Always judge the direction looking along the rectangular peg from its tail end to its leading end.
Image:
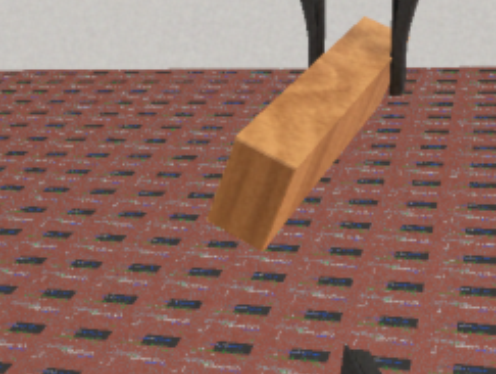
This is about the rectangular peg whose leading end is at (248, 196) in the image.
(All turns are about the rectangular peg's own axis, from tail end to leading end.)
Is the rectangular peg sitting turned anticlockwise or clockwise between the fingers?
anticlockwise

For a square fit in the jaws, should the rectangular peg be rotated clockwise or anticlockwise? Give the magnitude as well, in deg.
clockwise, 25.0 deg
